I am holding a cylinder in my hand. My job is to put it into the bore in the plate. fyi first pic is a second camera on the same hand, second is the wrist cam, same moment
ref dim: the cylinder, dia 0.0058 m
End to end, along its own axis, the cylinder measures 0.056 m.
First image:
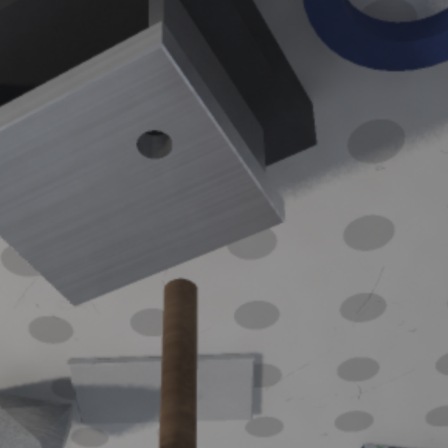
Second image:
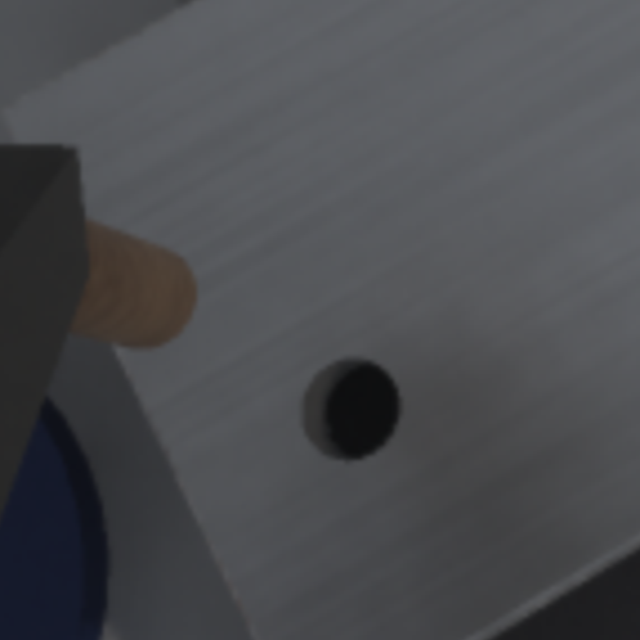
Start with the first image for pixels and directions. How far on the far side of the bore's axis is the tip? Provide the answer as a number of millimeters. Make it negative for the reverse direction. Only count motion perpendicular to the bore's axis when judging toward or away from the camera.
5
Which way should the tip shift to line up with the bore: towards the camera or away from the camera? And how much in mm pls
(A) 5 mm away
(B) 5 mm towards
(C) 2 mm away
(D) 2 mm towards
B
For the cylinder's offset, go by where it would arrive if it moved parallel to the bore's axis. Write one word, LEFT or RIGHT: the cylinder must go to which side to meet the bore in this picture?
LEFT
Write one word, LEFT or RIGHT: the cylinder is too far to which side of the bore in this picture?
RIGHT
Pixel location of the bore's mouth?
[154, 144]
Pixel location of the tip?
[180, 287]
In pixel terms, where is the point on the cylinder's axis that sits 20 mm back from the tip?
[178, 386]
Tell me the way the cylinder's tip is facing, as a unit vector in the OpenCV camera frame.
[0.02, -0.86, 0.51]
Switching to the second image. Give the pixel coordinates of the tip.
[148, 298]
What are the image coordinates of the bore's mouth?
[350, 409]
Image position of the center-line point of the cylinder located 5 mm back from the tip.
[121, 290]
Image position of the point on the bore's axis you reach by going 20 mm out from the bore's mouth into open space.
[267, 398]
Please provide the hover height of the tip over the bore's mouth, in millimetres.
29
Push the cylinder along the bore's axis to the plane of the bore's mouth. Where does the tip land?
[286, 329]
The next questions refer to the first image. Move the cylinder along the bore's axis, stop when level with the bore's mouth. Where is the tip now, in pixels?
[180, 166]
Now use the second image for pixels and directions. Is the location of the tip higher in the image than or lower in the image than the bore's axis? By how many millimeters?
5 mm higher
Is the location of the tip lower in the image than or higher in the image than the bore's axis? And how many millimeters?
5 mm higher
